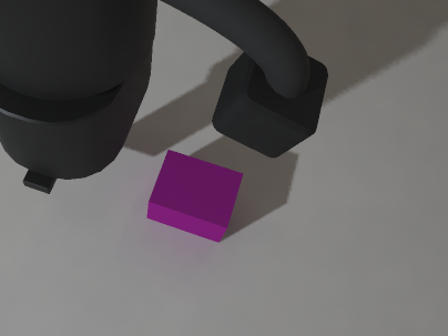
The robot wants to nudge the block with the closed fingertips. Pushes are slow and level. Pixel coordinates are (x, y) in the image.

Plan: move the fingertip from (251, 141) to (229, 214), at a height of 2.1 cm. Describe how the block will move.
It slides, and turns clockwise by about 50° (seen from above).
